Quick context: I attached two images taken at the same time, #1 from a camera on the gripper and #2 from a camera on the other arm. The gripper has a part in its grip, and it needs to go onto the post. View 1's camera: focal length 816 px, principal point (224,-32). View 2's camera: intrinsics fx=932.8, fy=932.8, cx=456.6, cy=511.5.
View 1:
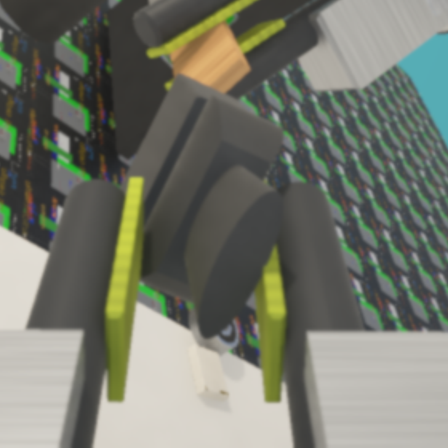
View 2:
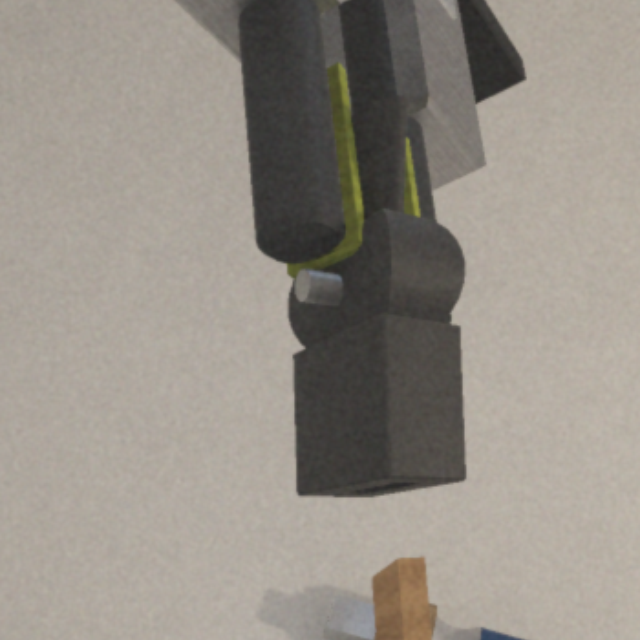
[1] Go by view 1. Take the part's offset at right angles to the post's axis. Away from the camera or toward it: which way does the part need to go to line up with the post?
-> toward

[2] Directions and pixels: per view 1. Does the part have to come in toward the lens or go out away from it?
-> in

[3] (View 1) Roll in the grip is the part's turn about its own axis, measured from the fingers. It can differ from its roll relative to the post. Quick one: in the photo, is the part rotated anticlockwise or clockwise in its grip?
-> It's rotated clockwise in its grip.

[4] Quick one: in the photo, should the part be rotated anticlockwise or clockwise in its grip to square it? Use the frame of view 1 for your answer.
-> It should be rotated anticlockwise in its grip.

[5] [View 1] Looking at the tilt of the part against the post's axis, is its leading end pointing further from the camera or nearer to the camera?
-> Further

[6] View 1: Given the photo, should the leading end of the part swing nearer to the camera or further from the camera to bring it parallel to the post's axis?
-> Nearer

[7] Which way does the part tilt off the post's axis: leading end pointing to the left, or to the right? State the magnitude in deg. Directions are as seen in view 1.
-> Left, 6.4 degrees

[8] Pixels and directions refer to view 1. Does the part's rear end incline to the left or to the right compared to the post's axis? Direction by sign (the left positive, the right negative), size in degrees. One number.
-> -6.4

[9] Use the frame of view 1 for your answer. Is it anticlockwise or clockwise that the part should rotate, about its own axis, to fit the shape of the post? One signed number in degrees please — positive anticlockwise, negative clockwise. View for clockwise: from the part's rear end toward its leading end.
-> -19.6
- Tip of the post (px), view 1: (215,90)
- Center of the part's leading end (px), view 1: (177,148)
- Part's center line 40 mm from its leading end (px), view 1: (233,251)
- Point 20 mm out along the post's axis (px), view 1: (230,133)
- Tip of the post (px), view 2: (396,567)
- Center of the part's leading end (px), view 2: (377,489)
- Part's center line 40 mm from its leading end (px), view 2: (366,152)
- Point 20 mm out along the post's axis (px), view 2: (382,385)
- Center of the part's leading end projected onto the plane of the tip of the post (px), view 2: (384,579)
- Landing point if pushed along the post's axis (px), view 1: (174,124)
